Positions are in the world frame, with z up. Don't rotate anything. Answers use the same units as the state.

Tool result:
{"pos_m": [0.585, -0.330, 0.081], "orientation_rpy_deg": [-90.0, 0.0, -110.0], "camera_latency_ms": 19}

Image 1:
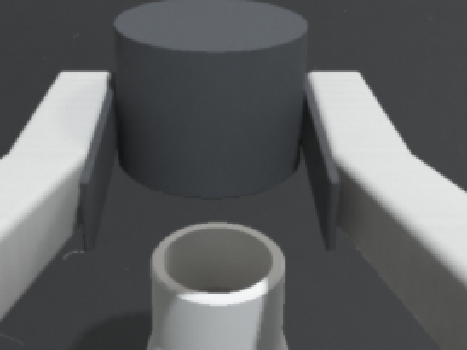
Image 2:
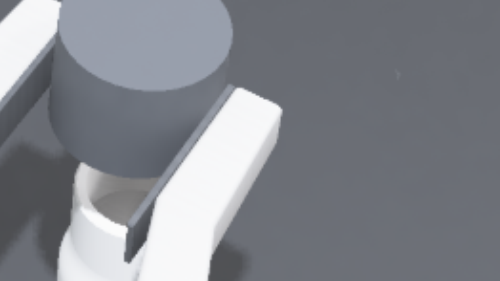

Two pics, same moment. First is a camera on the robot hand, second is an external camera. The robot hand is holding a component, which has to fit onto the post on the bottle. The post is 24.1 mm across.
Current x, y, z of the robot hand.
[0.585, -0.330, 0.081]

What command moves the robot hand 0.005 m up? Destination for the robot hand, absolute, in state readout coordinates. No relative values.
[0.585, -0.330, 0.086]
